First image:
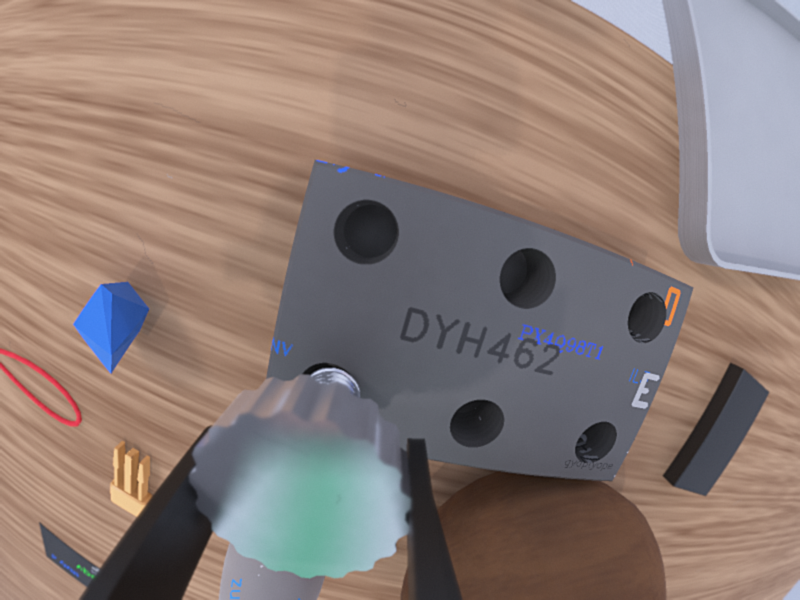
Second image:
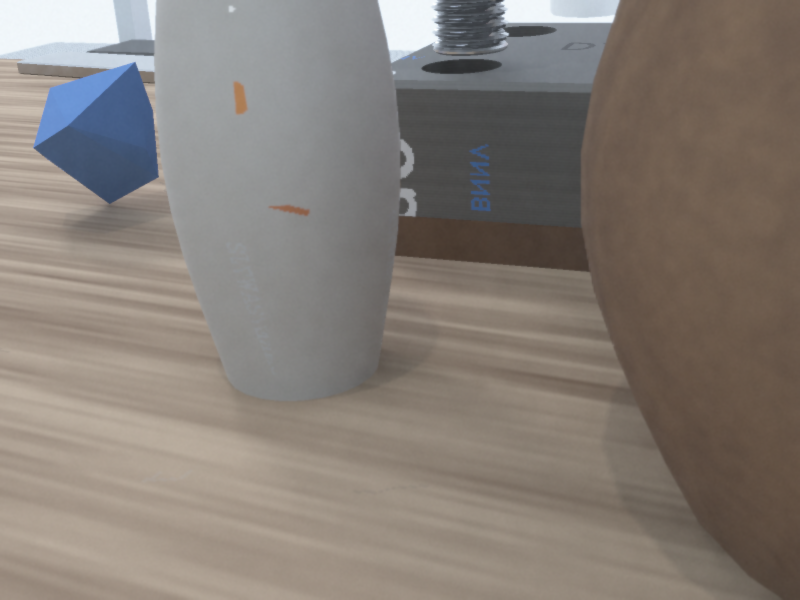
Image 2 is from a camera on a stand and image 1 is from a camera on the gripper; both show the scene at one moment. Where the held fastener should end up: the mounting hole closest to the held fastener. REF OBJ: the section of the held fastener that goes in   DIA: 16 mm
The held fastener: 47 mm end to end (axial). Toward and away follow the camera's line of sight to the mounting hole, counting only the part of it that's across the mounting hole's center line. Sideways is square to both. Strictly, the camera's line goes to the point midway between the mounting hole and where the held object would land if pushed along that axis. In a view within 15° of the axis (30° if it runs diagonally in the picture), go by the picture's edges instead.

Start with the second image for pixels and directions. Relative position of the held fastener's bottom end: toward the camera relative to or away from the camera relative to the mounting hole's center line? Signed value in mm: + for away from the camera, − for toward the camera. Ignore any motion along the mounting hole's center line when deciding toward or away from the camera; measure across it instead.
0.4

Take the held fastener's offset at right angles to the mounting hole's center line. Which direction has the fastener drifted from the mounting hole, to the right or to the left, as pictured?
It has drifted to the right.

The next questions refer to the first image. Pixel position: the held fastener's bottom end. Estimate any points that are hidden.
(332, 393)

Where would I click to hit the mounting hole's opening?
(326, 390)

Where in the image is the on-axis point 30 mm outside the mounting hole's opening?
(306, 448)

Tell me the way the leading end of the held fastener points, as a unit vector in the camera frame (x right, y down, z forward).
[-0.03, -0.19, 0.98]

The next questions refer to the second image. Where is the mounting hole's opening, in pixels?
(461, 66)

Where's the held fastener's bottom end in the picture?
(470, 49)

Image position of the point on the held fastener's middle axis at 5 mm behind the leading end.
(469, 25)

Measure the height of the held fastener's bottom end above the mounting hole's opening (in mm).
3.2 mm

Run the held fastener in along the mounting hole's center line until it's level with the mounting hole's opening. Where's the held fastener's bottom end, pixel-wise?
(471, 65)

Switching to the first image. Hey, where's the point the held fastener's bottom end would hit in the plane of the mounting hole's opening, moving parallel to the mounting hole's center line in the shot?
(333, 388)
